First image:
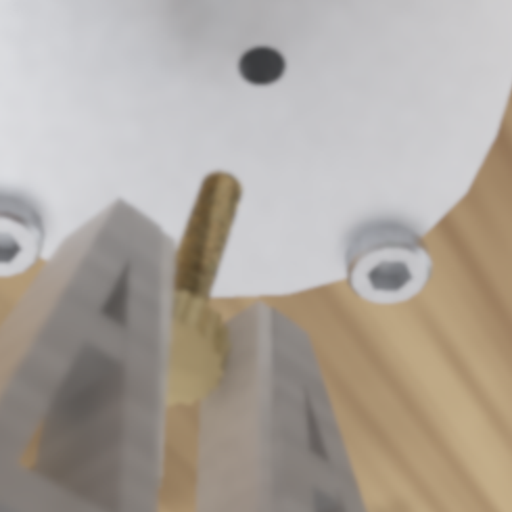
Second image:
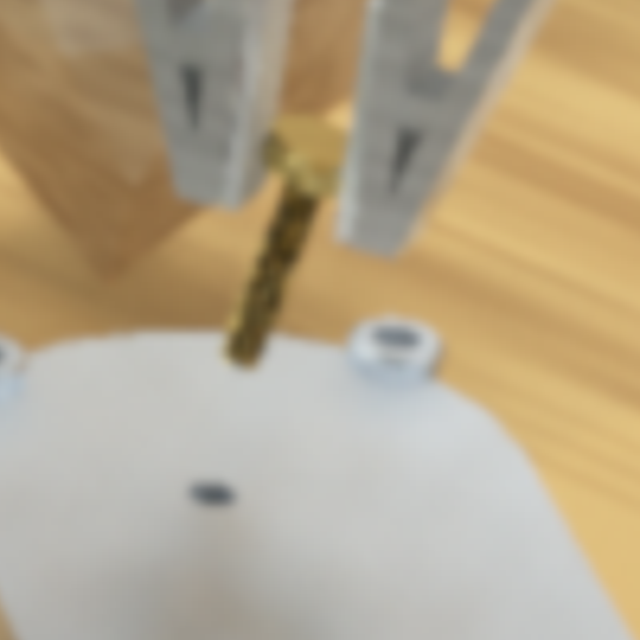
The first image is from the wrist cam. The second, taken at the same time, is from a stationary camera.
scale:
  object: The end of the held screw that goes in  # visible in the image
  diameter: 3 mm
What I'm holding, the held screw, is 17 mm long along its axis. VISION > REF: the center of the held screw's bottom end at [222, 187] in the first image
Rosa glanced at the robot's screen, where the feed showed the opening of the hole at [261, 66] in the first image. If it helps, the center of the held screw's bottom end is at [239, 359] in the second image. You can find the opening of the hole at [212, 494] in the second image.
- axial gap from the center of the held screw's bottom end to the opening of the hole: 7.6 mm
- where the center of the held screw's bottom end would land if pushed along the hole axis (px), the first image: [220, 117]

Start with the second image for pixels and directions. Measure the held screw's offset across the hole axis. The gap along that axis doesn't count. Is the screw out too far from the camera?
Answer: Yes

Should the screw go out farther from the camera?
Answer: No

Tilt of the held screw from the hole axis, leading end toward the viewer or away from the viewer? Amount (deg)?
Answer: toward, 2.9 degrees

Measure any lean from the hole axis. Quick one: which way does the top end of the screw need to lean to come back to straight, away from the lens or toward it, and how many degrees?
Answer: Toward the lens, 2.9°
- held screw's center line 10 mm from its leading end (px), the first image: [189, 283]

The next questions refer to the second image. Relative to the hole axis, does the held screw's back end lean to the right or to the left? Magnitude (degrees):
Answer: right, 12.9 degrees

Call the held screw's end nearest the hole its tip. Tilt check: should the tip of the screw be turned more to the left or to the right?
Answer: right
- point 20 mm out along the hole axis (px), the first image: [275, 265]
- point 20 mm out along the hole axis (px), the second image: [242, 230]
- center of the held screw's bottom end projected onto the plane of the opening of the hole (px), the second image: [227, 458]
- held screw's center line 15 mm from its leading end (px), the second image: [312, 167]

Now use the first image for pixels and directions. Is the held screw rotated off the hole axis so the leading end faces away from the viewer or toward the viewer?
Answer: away

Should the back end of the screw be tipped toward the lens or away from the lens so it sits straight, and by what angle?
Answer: Away from the lens, 3.6°

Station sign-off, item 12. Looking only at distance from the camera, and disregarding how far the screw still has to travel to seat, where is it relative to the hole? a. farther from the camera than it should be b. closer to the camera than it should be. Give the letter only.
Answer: a
